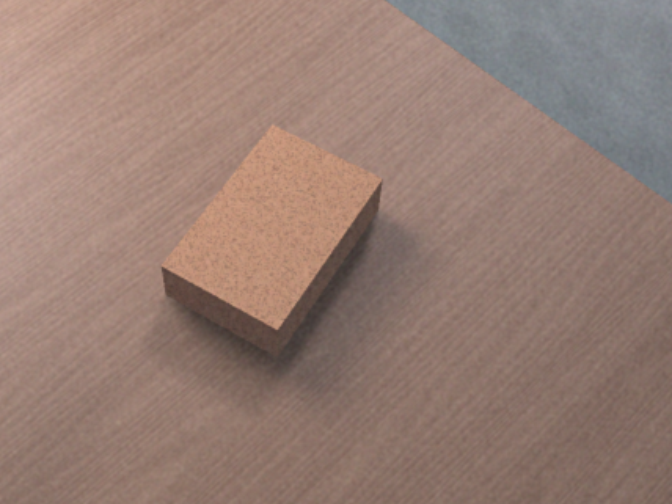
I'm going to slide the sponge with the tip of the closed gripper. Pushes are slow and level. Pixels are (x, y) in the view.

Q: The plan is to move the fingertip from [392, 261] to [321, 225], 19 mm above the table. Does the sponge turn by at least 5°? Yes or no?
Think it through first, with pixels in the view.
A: In the view, it goes mostly left.
The center of mass is at [274, 236]. Projected to the push's height, it's at [274, 230].
The push's line passes above the center of mass.
Pushing left, above the center of mass, turns it counterclockwise.
Answer: Yes
